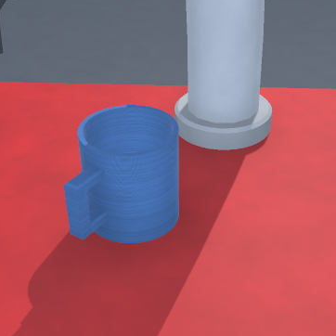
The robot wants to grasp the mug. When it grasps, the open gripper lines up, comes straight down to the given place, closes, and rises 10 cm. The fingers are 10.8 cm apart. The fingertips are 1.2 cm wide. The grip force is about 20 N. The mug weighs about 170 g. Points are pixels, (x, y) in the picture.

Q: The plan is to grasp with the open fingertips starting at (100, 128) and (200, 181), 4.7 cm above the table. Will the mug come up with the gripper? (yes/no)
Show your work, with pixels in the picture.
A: Way in: clear.
The fingers overlap it by 2.8 cm from their tips.
Width at the pads: 6.6 cm
Once gripped, the pads press on it about 15° from head-on.
Weight: about 170 g
Center of mass: (126, 183), 2.4 cm horizontally from the middle of where it's gripped
The pads can hold that.
Answer: yes
